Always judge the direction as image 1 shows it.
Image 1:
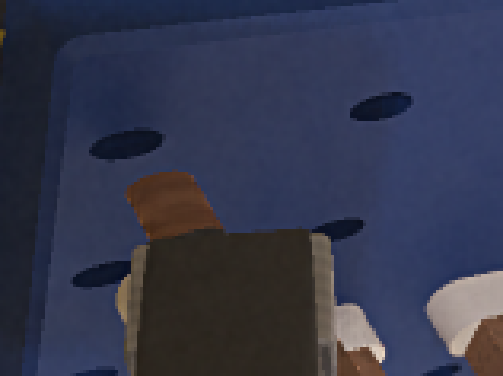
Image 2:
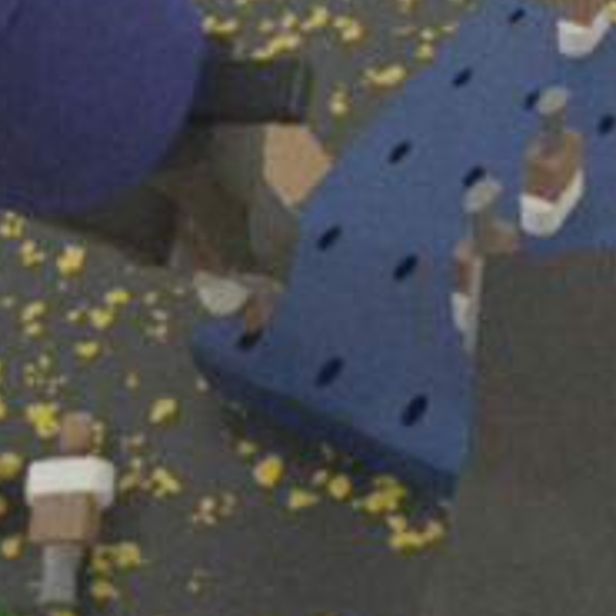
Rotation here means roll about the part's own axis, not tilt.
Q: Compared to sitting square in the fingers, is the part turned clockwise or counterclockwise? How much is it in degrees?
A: clockwise, 15.2°
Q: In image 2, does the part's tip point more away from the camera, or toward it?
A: away
